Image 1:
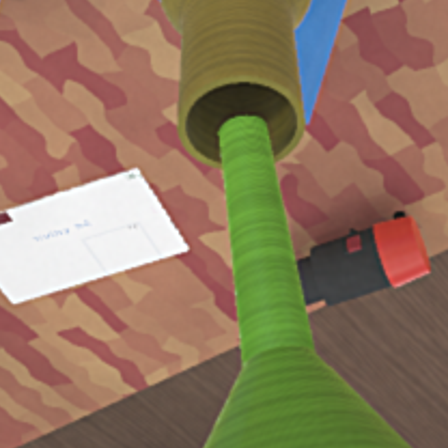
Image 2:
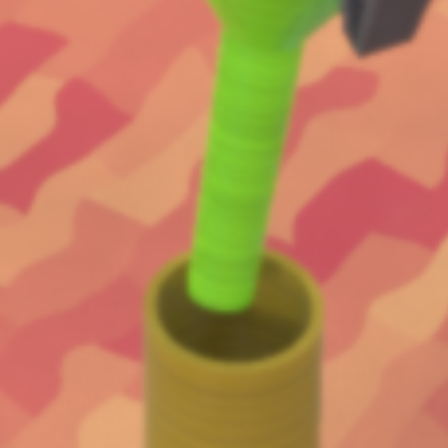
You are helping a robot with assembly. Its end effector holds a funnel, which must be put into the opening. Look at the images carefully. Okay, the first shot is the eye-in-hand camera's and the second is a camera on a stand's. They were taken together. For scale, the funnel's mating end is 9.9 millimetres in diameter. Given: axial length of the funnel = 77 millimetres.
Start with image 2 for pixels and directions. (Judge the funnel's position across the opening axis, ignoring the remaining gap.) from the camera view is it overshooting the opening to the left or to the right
to the left
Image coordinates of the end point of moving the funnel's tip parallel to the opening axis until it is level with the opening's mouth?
(220,308)
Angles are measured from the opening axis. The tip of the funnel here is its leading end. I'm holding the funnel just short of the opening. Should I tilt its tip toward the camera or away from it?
Away from the camera.
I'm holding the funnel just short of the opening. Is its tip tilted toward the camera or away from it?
Toward the camera.
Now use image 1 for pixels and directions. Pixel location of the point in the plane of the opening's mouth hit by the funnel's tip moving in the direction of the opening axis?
(242,117)
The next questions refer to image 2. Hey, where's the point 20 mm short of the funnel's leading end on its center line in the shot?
(244,150)
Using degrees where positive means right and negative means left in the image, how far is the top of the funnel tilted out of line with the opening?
7°
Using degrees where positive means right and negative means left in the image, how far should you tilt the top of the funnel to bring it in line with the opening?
-7°
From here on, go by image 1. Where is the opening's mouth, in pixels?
(241,125)
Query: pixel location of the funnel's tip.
(242,130)
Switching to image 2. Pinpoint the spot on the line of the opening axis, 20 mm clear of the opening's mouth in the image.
(235,183)
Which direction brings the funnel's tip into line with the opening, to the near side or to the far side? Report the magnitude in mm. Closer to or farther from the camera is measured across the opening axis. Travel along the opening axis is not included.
far side, 0.5 mm
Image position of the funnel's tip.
(220,290)
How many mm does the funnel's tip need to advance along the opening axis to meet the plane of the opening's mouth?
3.1 mm
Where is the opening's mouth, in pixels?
(234,306)
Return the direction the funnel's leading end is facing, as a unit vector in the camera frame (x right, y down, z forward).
[-0.09, 0.91, 0.41]
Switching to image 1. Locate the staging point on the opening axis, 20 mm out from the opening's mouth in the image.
(245,220)
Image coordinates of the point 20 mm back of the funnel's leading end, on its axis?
(260,243)
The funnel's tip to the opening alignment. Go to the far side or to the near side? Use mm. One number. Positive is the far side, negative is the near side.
+1.7
